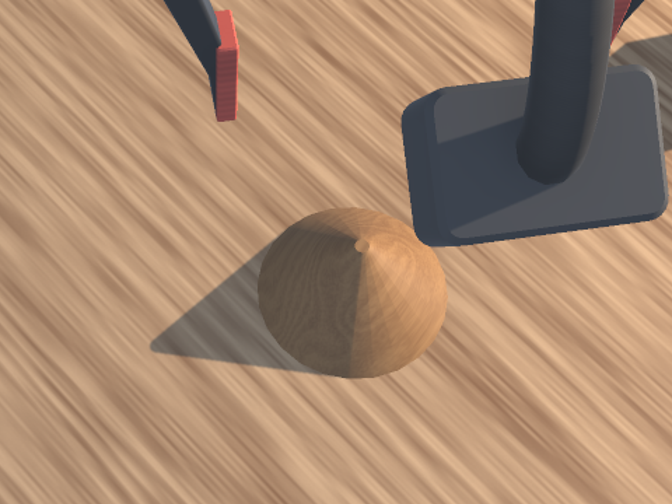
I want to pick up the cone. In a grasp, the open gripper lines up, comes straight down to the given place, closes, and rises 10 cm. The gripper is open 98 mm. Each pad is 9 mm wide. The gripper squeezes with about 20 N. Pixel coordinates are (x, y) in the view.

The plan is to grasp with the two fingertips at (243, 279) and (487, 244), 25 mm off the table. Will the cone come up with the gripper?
No.
